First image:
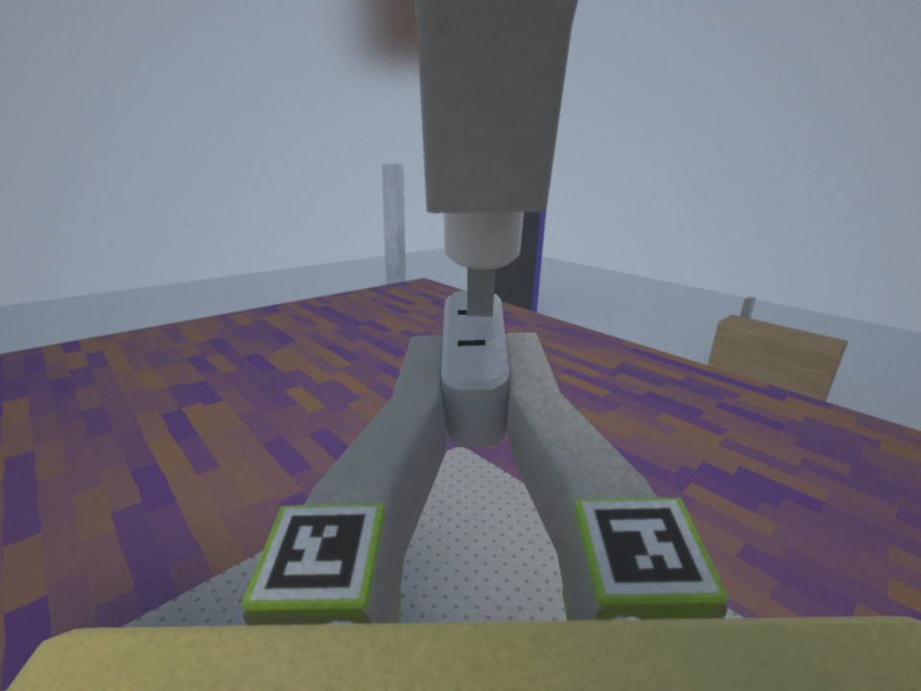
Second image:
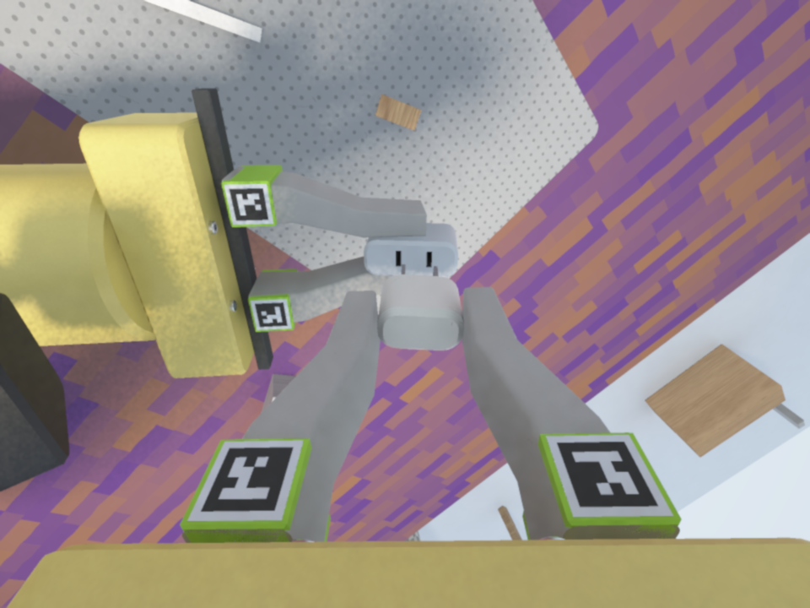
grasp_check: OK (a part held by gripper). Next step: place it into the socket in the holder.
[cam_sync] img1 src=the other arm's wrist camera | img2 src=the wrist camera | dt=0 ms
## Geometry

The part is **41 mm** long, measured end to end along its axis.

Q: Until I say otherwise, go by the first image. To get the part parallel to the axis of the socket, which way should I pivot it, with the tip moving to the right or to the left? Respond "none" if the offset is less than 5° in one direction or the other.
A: none
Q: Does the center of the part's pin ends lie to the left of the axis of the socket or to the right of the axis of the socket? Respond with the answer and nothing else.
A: Right
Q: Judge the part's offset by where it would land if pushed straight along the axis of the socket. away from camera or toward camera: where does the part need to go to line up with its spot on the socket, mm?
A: toward camera, 2.5 mm
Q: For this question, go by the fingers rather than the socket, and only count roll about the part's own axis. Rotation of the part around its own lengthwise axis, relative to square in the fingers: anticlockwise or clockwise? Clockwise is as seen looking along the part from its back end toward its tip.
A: Clockwise
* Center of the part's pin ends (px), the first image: (480, 301)
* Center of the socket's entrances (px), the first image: (471, 326)
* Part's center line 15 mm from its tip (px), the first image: (482, 247)
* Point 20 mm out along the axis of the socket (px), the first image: (468, 260)
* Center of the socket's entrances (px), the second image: (413, 259)
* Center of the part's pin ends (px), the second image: (419, 271)
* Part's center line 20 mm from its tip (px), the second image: (419, 298)
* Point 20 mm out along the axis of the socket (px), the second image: (411, 281)
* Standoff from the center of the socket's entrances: 6.3 mm
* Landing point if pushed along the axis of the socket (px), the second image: (419, 265)
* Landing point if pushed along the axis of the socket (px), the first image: (480, 320)
